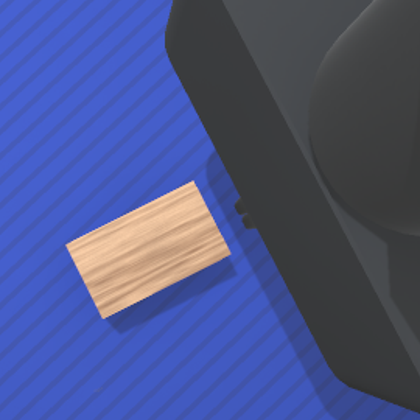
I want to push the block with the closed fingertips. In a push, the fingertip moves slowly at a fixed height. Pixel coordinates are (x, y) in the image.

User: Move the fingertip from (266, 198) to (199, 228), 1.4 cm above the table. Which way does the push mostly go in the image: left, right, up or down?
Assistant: left

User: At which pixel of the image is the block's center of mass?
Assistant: (145, 252)

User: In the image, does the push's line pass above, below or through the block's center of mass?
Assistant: Through it

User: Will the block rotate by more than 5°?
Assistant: No.
